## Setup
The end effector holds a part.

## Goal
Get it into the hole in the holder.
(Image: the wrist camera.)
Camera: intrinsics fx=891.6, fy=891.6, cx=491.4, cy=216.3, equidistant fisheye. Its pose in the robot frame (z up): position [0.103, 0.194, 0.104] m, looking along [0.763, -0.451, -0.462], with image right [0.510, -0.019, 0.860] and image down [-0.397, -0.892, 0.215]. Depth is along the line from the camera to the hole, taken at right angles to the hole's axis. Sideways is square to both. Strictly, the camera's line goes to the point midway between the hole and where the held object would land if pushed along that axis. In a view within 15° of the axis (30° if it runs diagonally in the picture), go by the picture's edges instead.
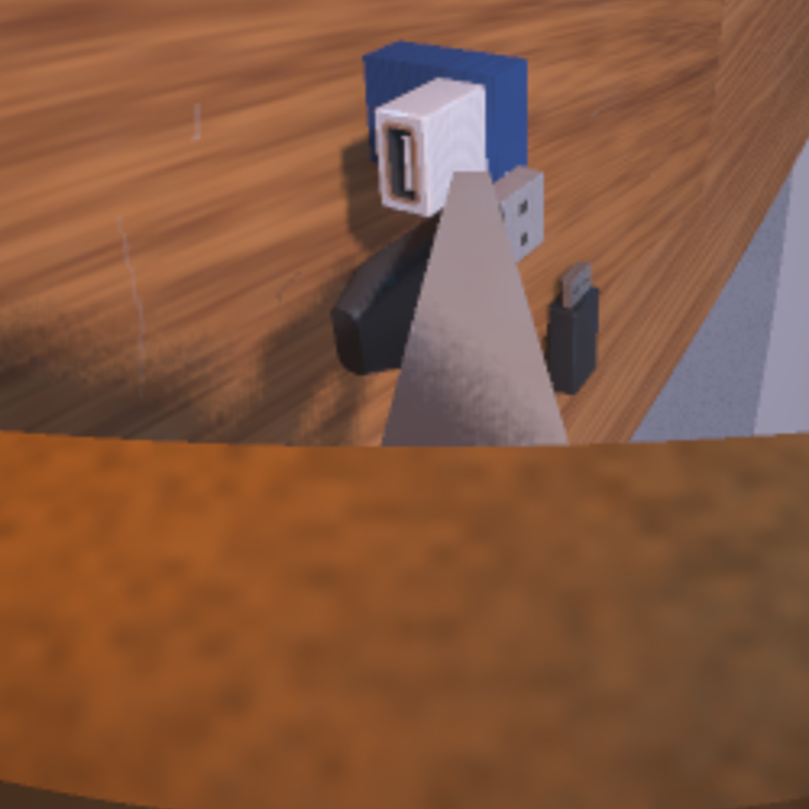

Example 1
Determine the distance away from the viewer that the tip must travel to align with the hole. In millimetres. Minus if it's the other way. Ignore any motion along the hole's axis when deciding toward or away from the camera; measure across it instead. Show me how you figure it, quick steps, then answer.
Tip at [532, 203], hole at [401, 164]
Gap along the axis ≈ 0.7 mm
Pushed straight in, it lands at [534, 201]
Its miss has a component of 88.4 px toward the viewer
Scale that way ≈ 4.82 px/mm
Offset = 88.4 / 4.82 = 18.3 mm
Answer: 18.3
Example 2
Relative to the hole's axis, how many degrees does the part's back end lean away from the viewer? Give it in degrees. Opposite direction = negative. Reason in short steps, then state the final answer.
Tip at [532, 203]
30 mm back along its center line: [403, 300]
If it were straight, that would be at [419, 294]
The difference has a component of 17.1 px away from the viewer
At about 5.31 px/mm, that's 17.1 / 5.31 = 3.2 mm
Its back end leans asin(3.2 / 30) = 6° that way, so its tip points toward the viewer
Answer: 6
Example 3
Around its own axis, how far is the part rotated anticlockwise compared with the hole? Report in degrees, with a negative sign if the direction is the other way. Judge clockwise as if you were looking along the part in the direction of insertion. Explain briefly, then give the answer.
Across its tip, its midline runs from [520, 199] to [544, 207]
Matched to the hole, that would run from [520, 199] to [544, 206]
So it's rolled about 1° clockwise
Answer: -1
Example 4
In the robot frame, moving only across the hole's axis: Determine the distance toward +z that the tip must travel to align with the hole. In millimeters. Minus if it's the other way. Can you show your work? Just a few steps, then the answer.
Move toward the bottom of the picture ≈ -16.8 mm, along [0.00, -0.77, 0.64]
Move away from the viewer ≈ 18.3 mm, along [0.00, -0.64, -0.77]
z: -16.8 × 0.64 + 18.3 × -0.77 = -24.8 mm
Answer: -24.8
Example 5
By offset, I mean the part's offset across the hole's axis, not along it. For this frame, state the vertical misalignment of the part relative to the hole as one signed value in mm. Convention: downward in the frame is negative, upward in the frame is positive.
-16.8 mm
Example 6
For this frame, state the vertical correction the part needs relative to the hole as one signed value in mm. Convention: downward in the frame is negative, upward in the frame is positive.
+16.8 mm
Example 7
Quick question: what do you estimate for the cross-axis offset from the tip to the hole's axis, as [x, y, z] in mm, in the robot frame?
[0.0, 1.2, -24.9]
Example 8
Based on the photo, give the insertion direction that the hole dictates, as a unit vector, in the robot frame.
[1.00, 0.00, 0.00]
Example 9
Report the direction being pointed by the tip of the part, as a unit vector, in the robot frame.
[0.99, 0.06, 0.09]
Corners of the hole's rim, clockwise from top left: [386, 126], [411, 131], [415, 201], [391, 195]
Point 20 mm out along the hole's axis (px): [323, 211]
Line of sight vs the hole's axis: 43°
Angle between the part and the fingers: 37°
